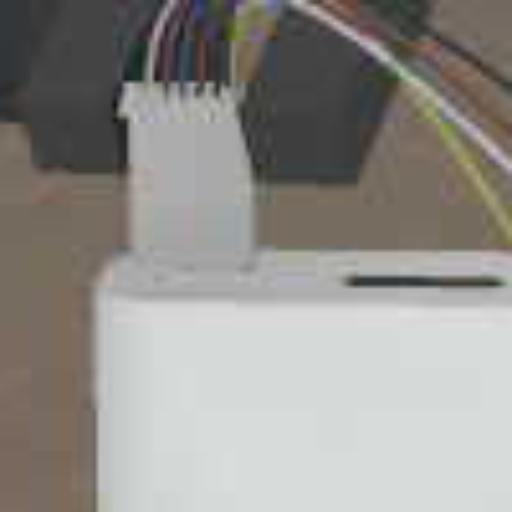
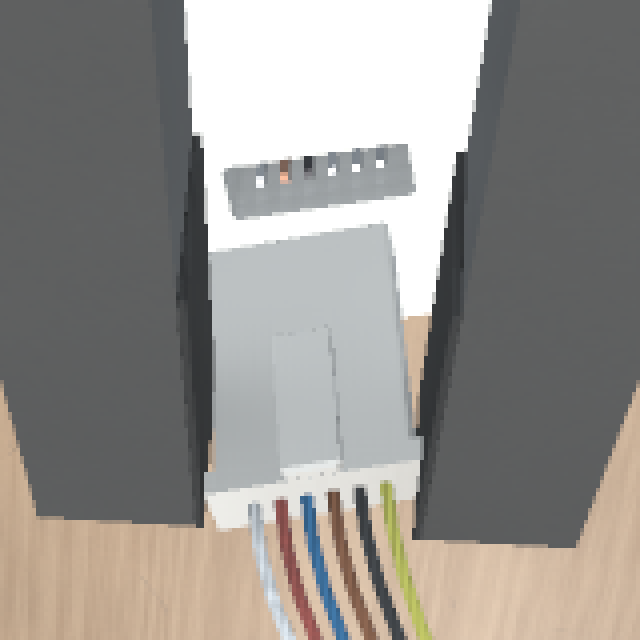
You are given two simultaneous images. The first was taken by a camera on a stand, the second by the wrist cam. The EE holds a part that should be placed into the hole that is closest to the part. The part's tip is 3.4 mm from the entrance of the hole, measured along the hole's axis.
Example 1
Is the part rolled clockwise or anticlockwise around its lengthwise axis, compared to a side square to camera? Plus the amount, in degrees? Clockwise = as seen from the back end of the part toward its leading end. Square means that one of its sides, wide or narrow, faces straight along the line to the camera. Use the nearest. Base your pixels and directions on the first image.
7° clockwise

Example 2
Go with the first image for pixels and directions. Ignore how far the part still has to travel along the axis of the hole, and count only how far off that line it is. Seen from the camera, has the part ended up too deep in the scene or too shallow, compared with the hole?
Too shallow

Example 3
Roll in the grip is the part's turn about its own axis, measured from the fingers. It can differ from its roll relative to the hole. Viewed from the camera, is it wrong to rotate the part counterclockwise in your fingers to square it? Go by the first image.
Yes

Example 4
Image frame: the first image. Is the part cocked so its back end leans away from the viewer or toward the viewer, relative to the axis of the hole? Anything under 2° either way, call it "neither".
Toward

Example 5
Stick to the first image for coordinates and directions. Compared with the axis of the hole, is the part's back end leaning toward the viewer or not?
Yes

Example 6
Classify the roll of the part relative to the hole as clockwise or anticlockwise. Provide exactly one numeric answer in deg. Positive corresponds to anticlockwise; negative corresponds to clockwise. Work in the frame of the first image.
0
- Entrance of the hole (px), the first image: [218, 279]
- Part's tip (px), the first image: [195, 259]
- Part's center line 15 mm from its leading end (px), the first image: [192, 157]
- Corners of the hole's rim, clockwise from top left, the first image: [158, 274], [282, 276], [278, 284], [153, 282]
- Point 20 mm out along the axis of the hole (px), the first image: [216, 123]
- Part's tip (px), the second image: [300, 253]
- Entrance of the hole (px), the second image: [319, 181]
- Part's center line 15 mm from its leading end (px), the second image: [312, 400]
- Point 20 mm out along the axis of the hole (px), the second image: [309, 308]
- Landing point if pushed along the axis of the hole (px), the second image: [302, 232]
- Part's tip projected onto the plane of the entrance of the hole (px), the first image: [195, 286]
